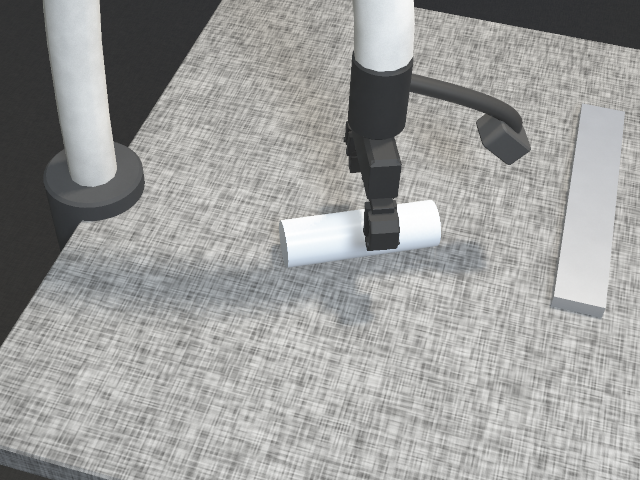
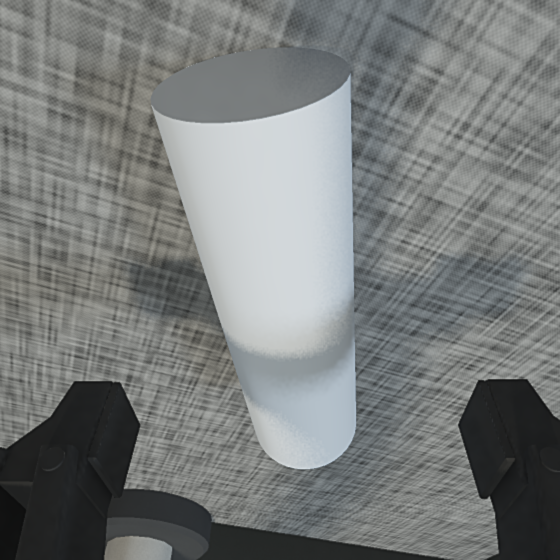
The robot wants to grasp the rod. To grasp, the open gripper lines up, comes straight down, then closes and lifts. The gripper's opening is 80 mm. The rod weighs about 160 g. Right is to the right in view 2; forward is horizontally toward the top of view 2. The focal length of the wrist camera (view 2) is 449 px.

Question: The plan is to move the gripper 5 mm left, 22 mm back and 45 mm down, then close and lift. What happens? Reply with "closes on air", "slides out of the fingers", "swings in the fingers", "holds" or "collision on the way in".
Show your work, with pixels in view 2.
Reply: Open fingertips: (166, 324) and (396, 322)
Their height above the table: 12 mm
Way in: clear.
The fingers overlap it by 29 mm from their tips.
Width at the pads: 41 mm
Once gripped, the pads press on it head-on.
Weight: about 160 g
Center of mass: (286, 305), 18 mm horizontally from the middle of where it's gripped
The pads can hold that.
Answer: holds

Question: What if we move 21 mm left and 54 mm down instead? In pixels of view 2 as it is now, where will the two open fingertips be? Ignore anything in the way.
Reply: (110, 259) and (354, 256)

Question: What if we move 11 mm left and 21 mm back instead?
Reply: (108, 445) and (402, 445)
